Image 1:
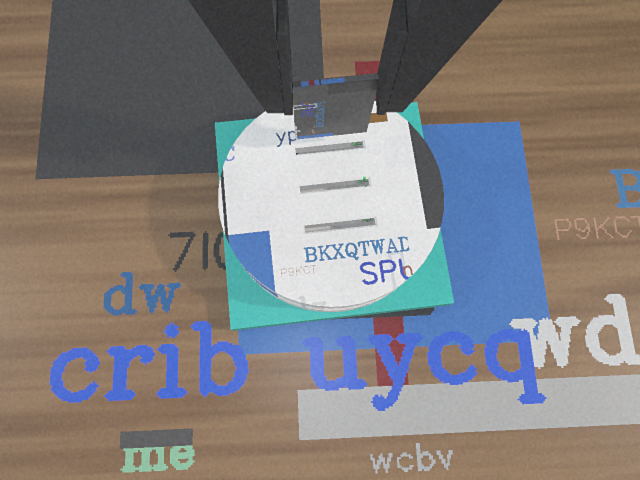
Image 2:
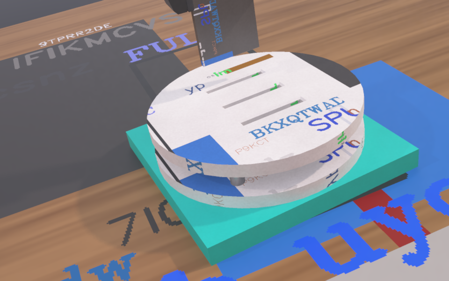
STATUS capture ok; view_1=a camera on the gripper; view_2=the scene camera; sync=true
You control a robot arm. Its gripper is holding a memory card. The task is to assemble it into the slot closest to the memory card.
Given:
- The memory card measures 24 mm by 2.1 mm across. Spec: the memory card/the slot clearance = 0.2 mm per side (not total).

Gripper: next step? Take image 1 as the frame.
It's lined up and straight, so guide it straight in.
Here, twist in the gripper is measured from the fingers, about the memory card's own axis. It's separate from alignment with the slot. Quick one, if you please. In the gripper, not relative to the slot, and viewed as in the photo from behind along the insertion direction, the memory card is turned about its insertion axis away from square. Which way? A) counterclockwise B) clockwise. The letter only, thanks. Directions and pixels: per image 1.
A
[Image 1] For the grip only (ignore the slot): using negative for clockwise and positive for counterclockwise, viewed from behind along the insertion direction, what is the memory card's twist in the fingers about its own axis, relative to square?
6.0°
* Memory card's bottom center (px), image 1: [330, 133]
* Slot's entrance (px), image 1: [329, 147]
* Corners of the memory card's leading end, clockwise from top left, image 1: [294, 134], [365, 126], [366, 132], [295, 139]
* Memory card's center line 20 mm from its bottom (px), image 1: [333, 102]
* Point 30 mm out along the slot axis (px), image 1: [333, 104]
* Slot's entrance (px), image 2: [234, 81]
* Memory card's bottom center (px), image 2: [230, 56]
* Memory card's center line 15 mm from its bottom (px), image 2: [224, 18]
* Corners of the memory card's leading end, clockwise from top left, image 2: [201, 65], [256, 45], [259, 47], [203, 67]
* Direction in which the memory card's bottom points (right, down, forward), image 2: [0.15, 0.82, 0.55]
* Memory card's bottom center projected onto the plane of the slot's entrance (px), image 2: [234, 81]
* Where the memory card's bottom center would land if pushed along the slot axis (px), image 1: [329, 147]
